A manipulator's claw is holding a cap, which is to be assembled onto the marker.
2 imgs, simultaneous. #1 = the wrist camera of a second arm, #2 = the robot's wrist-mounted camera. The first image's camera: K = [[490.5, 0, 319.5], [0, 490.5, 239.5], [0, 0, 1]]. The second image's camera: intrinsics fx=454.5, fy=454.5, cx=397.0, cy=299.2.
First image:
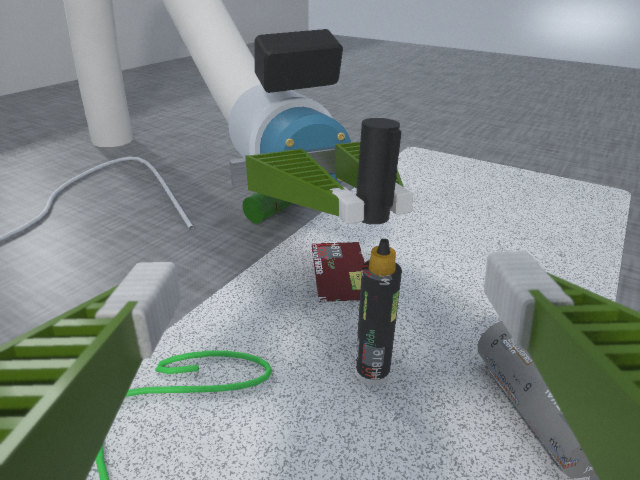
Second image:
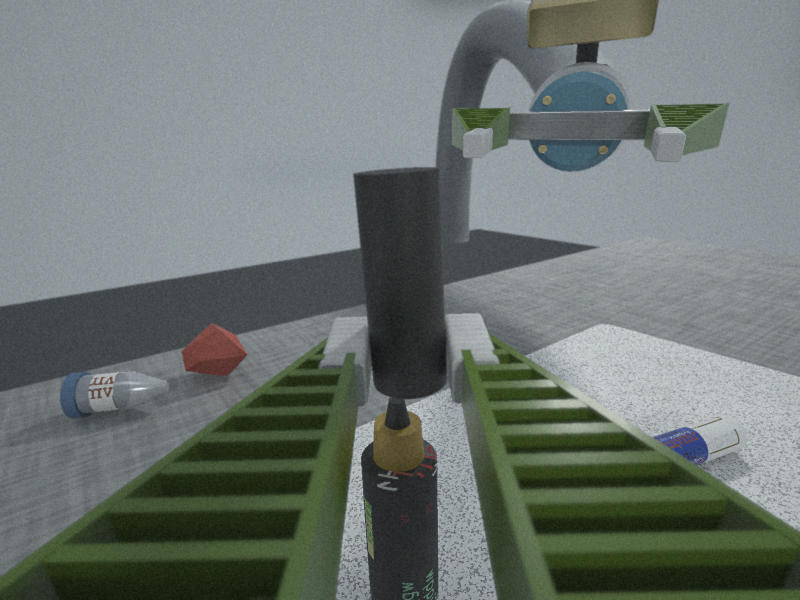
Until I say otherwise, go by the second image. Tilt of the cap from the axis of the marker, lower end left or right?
right
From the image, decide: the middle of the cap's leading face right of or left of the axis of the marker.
right
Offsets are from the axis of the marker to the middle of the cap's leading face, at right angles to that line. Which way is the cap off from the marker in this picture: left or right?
right
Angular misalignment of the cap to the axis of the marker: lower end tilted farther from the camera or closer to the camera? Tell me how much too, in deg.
farther, 1.4°
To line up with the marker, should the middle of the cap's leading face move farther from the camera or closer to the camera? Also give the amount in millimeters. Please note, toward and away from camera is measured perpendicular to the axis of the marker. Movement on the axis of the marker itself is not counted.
farther, 8.3 mm
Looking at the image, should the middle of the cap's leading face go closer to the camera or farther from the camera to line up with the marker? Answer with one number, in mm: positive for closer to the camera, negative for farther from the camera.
-8.3
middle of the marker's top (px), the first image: [384, 240]
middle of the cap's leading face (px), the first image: [371, 217]
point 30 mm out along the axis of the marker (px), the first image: [389, 186]
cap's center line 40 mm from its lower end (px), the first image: [379, 140]
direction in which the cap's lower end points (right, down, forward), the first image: [-0.03, 0.87, 0.48]
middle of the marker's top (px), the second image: [396, 399]
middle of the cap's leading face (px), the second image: [410, 380]
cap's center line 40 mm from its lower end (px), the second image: [398, 210]
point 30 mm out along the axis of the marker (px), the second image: [392, 289]
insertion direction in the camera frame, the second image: [0.04, 0.95, 0.30]
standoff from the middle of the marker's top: 9.9 mm
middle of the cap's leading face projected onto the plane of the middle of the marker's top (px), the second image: [411, 416]
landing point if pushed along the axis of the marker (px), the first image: [370, 234]
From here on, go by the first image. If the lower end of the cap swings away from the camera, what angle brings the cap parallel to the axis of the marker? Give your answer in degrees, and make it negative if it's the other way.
2.2
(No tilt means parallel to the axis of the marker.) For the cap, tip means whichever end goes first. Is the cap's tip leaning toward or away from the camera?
It's leaning toward the camera.
